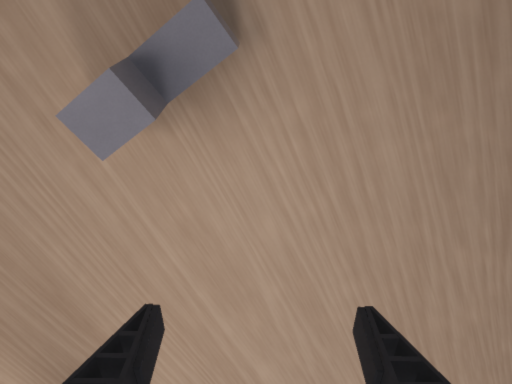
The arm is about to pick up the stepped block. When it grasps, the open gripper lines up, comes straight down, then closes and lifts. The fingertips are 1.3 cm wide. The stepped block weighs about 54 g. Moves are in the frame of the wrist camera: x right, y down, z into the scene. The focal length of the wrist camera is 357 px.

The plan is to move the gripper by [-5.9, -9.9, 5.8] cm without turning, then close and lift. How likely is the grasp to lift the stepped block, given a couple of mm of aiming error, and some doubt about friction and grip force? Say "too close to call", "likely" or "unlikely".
too close to call
